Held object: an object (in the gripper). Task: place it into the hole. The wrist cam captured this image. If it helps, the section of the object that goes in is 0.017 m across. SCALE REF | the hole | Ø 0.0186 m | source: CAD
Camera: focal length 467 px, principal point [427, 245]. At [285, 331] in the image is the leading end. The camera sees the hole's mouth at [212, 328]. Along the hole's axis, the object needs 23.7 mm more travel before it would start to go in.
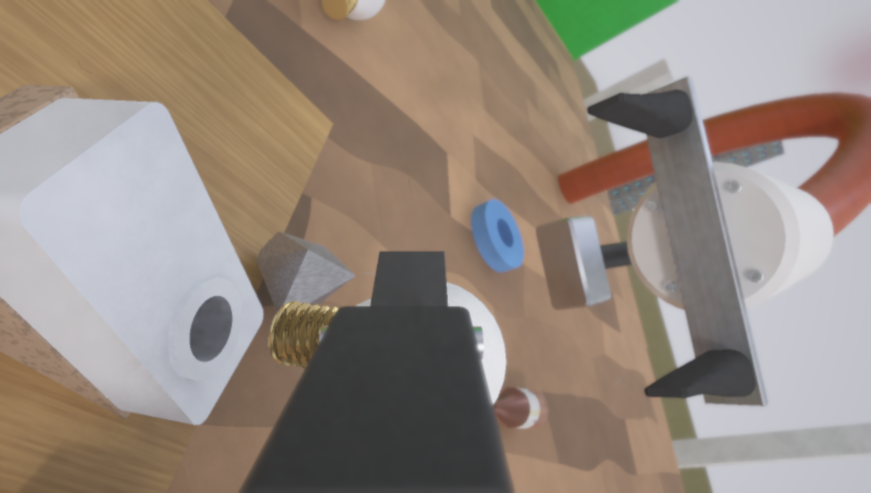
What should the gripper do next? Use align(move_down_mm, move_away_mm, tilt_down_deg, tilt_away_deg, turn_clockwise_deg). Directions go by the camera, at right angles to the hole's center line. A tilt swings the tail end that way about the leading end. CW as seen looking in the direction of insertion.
align(2.1, 3.4, -2, 4, 0)
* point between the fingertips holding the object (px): [413, 336]
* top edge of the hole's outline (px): [220, 295]
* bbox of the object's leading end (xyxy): [268, 302, 301, 360]
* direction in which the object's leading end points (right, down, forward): [-0.96, -0.11, 0.26]
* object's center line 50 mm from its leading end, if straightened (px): [473, 359]
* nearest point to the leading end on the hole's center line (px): [289, 340]
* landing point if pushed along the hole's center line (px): [206, 319]
